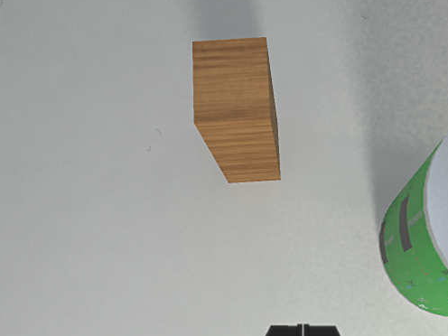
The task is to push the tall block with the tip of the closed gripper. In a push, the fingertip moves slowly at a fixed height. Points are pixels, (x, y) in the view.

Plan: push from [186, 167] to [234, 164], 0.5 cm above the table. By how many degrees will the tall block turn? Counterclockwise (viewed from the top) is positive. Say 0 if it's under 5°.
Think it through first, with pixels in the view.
In the view, it goes mostly right.
The center of mass is at [244, 122]. Projected to the push's height, it's at [252, 150].
The push's line passes below the center of mass.
Pushing right, below the center of mass, turns it counterclockwise.
Answer: 28
